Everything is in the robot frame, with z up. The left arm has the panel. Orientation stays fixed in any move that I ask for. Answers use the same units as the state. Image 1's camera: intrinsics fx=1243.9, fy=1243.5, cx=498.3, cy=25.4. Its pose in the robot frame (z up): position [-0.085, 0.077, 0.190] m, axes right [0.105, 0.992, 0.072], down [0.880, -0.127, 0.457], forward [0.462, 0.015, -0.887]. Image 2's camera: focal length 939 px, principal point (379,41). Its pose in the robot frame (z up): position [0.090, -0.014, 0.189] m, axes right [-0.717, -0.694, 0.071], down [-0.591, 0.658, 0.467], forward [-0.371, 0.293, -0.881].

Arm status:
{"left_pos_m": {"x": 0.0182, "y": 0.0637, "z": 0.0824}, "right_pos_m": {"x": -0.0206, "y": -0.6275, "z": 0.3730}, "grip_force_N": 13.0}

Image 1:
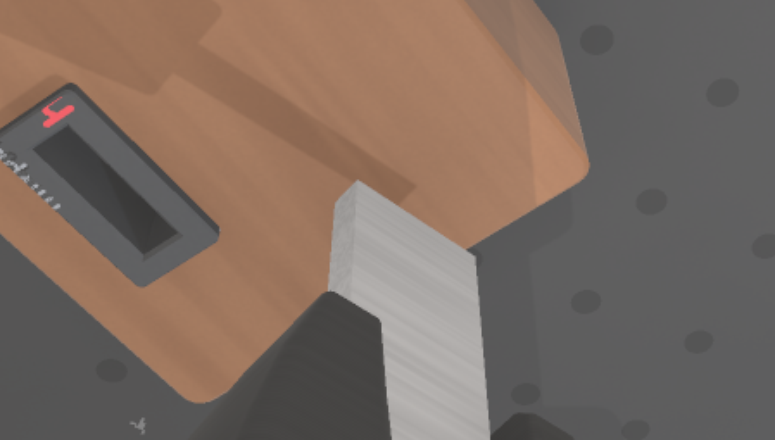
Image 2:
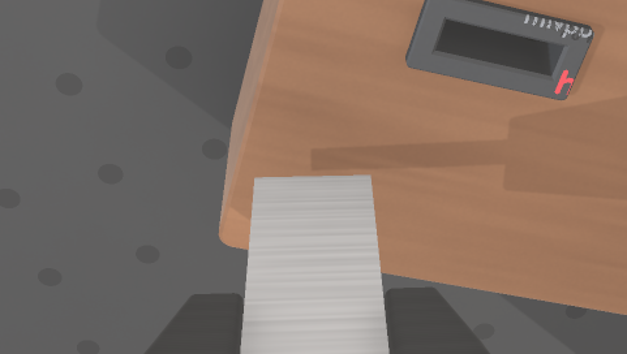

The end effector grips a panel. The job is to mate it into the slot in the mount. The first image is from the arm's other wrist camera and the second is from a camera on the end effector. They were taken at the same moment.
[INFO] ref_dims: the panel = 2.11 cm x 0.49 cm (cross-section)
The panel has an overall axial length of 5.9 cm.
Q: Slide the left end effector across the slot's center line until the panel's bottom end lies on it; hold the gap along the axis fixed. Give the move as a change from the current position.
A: {"x": -0.0081, "y": -0.0412, "z": 0.0000}
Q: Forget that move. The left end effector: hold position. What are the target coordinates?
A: {"x": 0.0182, "y": 0.0637, "z": 0.0824}
